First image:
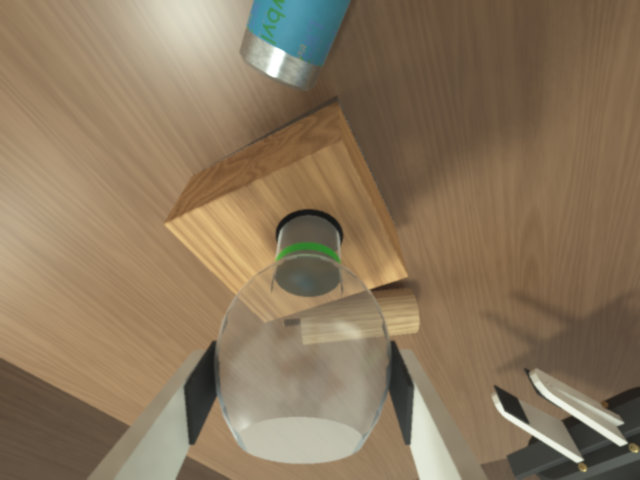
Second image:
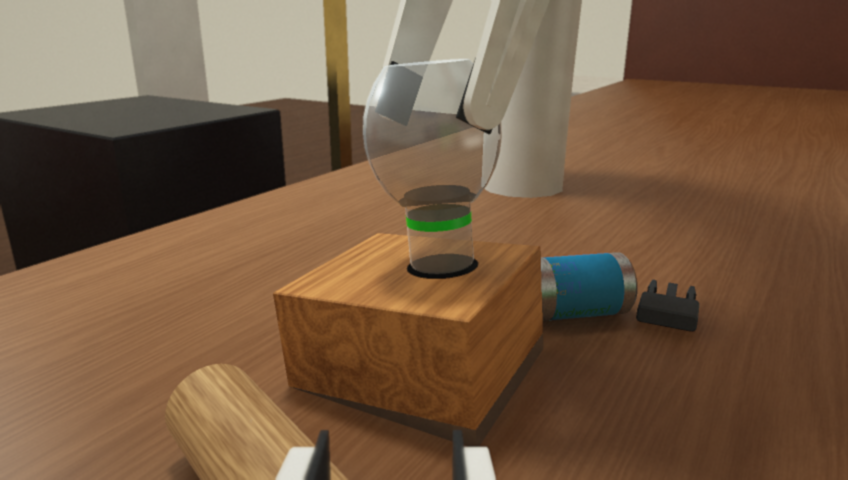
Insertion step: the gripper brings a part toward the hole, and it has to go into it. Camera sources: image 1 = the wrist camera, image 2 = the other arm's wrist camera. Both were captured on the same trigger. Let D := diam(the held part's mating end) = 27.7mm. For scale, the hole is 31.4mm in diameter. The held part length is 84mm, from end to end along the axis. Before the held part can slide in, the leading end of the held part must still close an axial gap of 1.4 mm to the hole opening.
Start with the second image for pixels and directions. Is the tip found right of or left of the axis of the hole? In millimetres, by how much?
0.0 mm
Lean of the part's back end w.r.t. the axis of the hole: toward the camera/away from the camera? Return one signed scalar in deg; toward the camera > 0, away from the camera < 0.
0
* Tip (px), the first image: (309, 238)
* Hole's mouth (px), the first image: (309, 236)
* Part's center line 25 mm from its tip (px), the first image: (307, 279)
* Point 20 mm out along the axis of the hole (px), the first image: (308, 267)
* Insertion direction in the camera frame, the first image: [0.00, -0.64, 0.77]
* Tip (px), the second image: (442, 262)
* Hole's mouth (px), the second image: (442, 265)
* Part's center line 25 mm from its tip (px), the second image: (438, 207)
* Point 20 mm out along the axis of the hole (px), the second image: (439, 221)
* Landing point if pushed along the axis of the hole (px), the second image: (442, 265)
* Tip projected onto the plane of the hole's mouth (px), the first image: (309, 236)
